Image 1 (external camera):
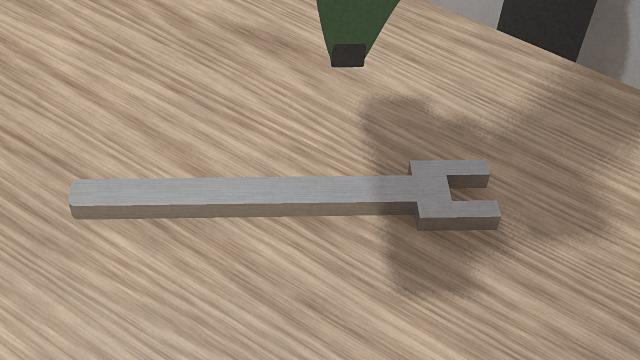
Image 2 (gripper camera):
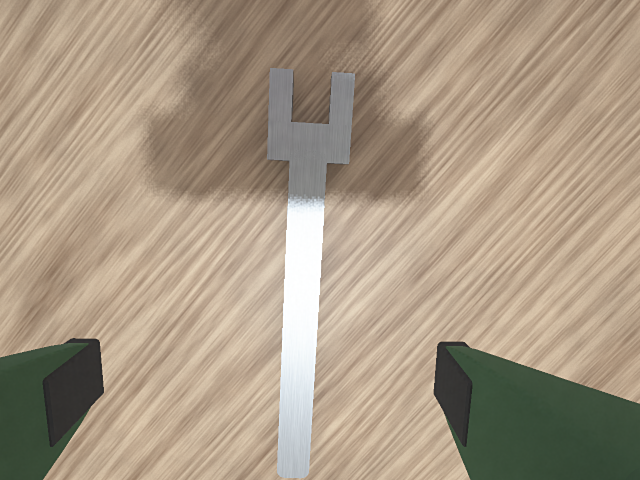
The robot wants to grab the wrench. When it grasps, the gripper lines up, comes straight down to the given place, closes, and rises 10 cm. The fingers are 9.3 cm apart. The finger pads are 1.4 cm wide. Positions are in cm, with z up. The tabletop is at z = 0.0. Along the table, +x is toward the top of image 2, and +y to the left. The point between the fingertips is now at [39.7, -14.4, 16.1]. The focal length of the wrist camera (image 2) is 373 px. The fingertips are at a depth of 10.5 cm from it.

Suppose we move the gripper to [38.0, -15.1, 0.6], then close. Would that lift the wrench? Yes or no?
Yes

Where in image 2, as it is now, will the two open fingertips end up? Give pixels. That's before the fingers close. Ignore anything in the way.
[237, 275] and [370, 277]

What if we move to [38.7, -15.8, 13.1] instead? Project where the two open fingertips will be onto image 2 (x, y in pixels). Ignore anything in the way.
[190, 350] and [444, 352]

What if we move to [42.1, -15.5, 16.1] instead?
[134, 284] and [477, 288]

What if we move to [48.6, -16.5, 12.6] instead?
[198, 61] and [476, 70]

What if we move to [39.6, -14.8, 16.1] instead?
[117, 367] and [446, 369]
